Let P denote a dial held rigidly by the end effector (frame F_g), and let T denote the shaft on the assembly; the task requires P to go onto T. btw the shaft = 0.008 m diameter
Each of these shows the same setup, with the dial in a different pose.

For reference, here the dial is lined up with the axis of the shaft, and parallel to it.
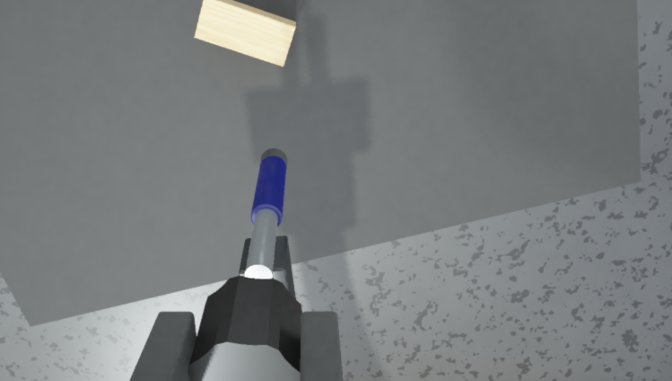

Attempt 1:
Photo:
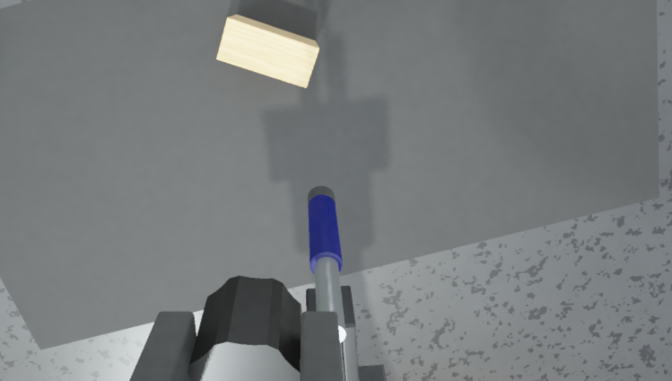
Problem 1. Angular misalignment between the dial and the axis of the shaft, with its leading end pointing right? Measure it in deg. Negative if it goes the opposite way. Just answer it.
1

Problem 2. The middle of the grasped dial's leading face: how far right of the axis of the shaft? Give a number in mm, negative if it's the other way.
-21.4

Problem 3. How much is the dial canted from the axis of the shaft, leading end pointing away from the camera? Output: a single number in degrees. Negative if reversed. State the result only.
-1

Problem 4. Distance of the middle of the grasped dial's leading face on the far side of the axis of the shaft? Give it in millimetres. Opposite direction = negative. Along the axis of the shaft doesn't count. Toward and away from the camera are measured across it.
-9.7

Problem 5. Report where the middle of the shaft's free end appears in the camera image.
(331, 335)

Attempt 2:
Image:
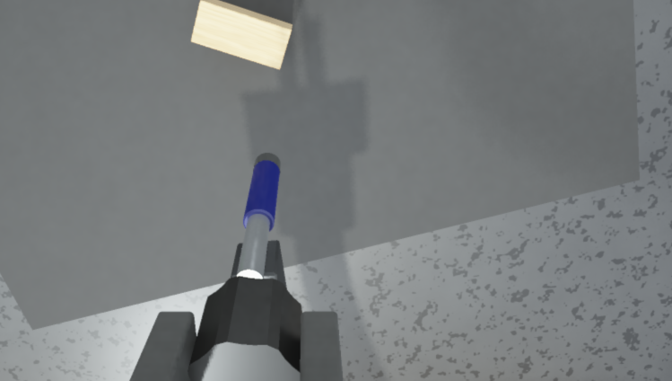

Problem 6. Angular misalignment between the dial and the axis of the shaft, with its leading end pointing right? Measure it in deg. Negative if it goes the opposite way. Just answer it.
0

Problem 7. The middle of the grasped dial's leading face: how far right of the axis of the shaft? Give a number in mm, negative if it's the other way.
2.4

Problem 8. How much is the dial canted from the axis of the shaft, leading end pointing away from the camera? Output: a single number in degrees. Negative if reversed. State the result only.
0

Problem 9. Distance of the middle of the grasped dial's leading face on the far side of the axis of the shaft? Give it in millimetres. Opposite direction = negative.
-2.8

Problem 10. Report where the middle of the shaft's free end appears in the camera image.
(249, 280)

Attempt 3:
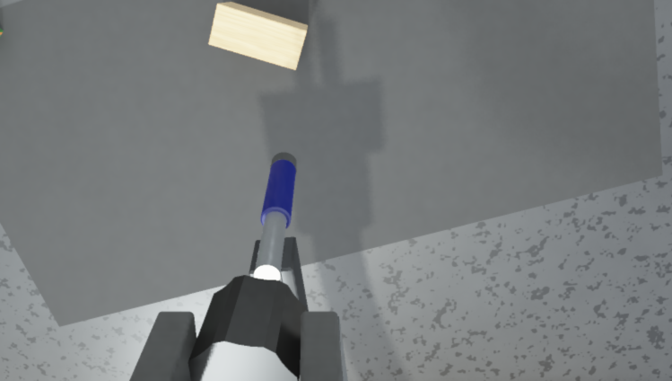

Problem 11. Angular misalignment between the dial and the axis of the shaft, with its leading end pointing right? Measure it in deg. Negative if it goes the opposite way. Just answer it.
4

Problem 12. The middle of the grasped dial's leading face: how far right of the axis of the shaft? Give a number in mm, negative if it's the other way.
-0.7

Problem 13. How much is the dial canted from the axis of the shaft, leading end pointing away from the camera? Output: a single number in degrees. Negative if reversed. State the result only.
-1

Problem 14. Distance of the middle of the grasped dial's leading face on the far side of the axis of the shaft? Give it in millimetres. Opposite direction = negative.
-4.7

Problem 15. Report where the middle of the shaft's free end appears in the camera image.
(267, 275)

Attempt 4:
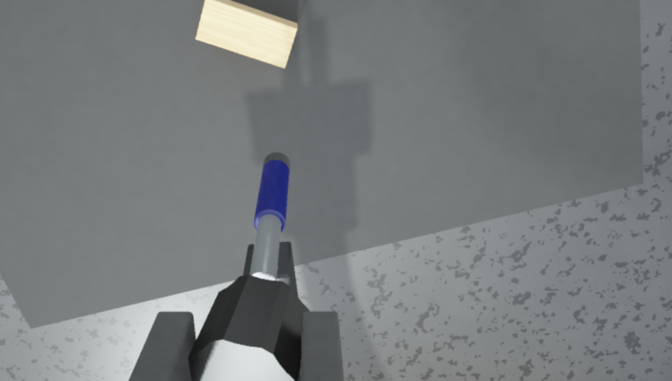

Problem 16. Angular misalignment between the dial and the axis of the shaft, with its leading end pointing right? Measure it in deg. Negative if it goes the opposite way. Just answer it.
9

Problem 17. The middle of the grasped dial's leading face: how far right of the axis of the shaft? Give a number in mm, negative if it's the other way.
1.1

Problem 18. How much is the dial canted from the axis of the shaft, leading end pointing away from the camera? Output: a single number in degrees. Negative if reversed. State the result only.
-1

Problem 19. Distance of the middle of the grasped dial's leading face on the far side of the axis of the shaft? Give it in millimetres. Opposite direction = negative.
-0.9

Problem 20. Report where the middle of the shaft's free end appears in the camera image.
(262, 282)

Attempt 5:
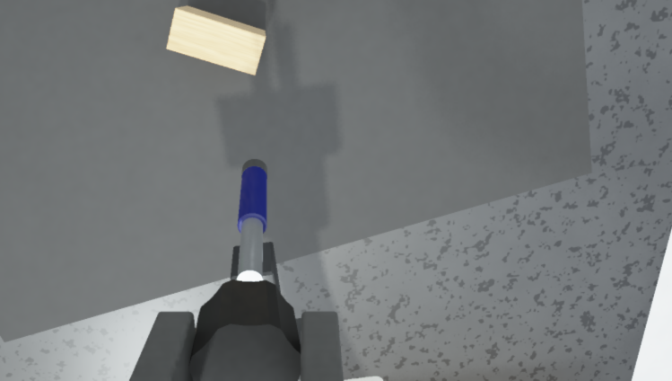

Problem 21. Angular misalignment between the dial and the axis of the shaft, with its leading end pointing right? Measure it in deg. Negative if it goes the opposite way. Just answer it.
-2

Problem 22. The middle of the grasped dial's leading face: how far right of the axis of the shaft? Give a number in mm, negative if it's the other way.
-0.3

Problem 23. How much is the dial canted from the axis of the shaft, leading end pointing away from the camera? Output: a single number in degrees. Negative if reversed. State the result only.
15

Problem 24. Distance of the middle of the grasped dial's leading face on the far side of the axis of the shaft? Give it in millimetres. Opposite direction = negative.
-6.6

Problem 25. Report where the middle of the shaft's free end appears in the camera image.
(249, 280)
